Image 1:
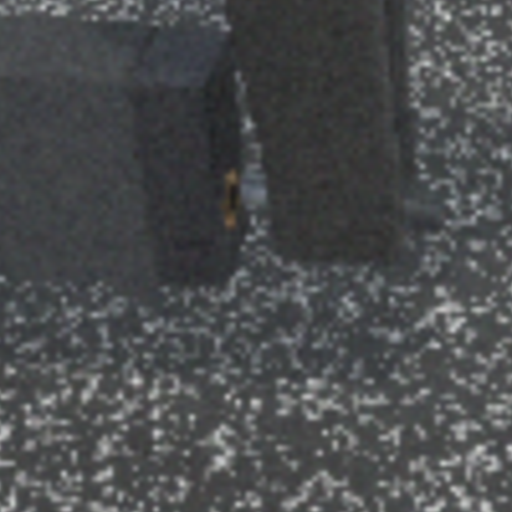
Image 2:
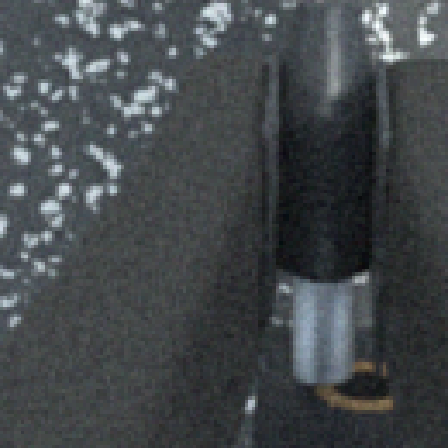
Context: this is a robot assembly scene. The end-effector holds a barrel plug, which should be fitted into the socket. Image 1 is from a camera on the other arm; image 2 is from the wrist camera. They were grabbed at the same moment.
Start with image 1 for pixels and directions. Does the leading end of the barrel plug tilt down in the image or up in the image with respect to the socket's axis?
Up
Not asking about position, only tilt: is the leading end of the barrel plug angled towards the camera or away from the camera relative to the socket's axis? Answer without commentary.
Towards
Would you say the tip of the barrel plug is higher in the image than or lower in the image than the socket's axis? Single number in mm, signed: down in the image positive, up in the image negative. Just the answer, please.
-2
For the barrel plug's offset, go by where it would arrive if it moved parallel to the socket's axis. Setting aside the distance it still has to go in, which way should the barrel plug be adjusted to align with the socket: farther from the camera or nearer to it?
Nearer
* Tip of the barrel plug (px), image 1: [238, 186]
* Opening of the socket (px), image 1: [231, 199]
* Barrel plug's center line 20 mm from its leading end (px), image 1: [353, 203]
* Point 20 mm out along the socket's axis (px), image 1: [347, 207]
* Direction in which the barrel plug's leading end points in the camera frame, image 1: [-0.98, -0.14, 0.17]
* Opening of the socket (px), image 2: [367, 386]
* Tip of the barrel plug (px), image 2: [322, 381]
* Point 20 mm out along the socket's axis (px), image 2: [372, 179]
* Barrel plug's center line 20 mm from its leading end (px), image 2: [325, 168]
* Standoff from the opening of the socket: 0 mm
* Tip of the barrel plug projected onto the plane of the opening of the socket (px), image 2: [322, 384]
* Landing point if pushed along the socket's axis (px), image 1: [236, 186]
